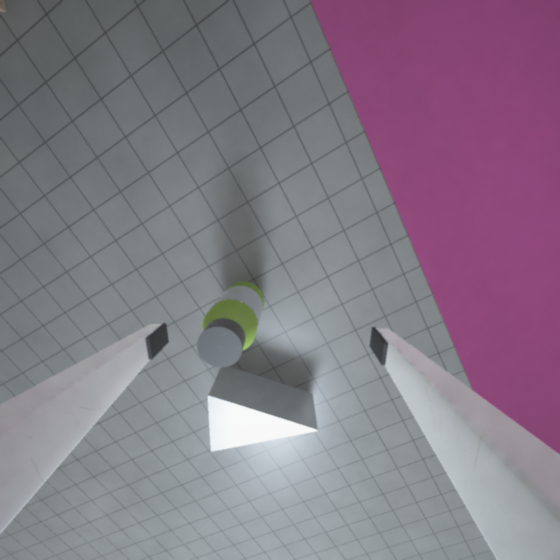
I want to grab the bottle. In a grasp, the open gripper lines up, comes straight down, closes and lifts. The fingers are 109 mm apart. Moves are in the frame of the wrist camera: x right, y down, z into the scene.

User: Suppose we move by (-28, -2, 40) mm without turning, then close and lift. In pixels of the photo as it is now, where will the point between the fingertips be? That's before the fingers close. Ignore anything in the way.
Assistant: (230, 318)

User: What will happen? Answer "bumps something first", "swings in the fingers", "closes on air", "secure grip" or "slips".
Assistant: secure grip

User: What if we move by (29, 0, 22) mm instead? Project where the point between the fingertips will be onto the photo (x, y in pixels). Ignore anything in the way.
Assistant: (315, 326)

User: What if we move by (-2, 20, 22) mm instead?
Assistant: (265, 358)
